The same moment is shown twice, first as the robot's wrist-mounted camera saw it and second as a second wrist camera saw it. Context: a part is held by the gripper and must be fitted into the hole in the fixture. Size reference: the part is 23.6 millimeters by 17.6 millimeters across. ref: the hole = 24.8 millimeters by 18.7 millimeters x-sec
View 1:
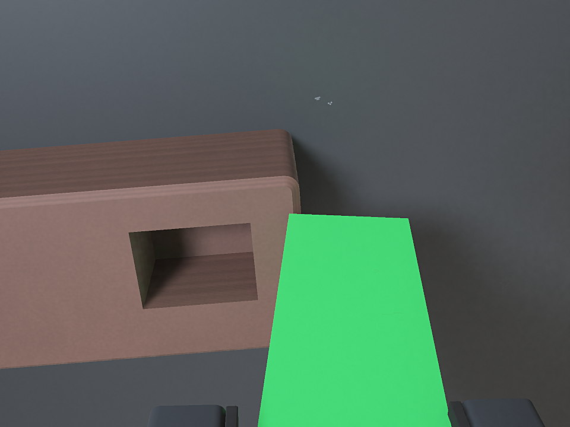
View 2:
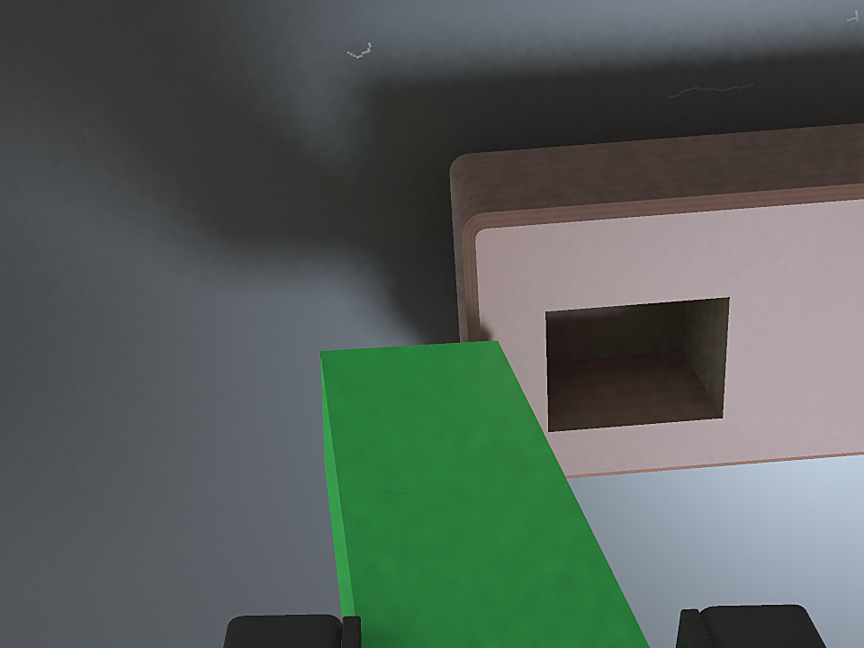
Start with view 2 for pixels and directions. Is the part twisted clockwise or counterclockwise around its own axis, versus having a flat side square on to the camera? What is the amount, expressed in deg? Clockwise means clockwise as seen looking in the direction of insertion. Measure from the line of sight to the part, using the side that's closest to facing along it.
Clockwise, 14°
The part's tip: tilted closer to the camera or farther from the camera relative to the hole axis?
Closer
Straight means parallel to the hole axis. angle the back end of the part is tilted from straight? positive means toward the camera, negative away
-2°
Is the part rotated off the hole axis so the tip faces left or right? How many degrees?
Left, 6°
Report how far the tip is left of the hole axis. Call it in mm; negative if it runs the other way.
+31.2
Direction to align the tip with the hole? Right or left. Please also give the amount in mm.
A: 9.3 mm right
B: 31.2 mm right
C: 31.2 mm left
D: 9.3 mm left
B
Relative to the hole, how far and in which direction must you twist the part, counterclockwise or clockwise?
Twist it 4° counterclockwise.
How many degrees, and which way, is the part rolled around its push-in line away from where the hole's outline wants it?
4° clockwise.
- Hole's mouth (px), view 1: (195, 267)
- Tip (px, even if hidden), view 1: (346, 251)
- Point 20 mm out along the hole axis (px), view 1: (186, 322)
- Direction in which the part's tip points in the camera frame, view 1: [0.07, -0.44, 0.90]
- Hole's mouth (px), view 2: (636, 366)
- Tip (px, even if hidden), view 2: (408, 399)
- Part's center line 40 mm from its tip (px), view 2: (461, 587)
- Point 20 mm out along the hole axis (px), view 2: (673, 442)
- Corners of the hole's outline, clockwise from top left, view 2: (545, 311), (729, 297), (722, 418), (548, 432)
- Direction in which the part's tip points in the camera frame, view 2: [-0.15, -0.41, 0.90]
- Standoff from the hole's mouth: 1.4 mm
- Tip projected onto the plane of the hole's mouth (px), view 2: (408, 395)
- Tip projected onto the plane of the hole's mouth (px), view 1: (345, 248)
